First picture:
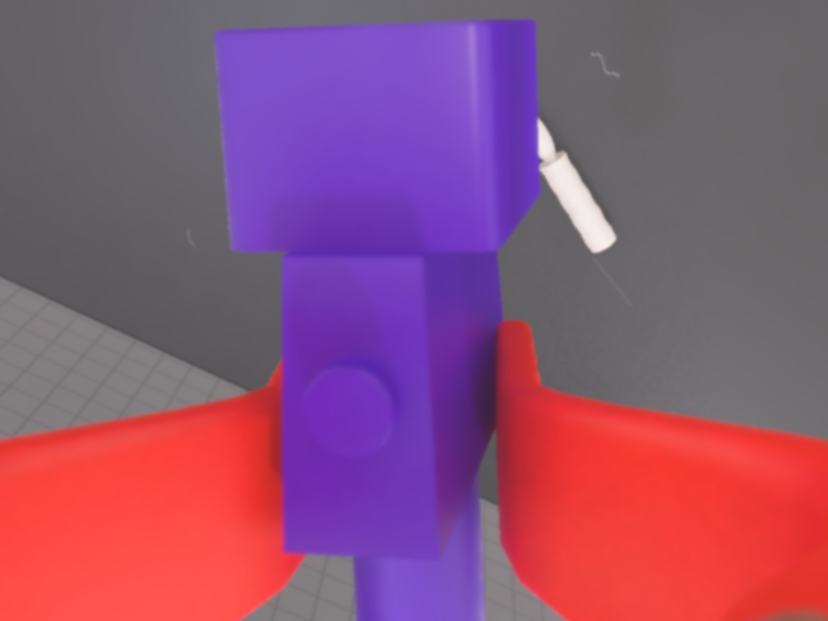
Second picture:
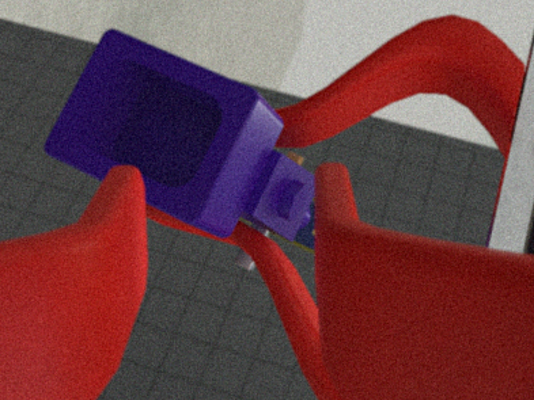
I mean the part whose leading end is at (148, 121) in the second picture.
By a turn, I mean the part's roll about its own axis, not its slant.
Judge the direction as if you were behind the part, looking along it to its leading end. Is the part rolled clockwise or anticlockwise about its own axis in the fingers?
anticlockwise

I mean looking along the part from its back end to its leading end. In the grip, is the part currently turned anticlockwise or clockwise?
anticlockwise

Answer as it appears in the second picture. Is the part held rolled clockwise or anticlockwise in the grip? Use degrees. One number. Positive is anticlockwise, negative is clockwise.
-10

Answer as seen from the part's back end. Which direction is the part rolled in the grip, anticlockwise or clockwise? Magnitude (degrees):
anticlockwise, 10°
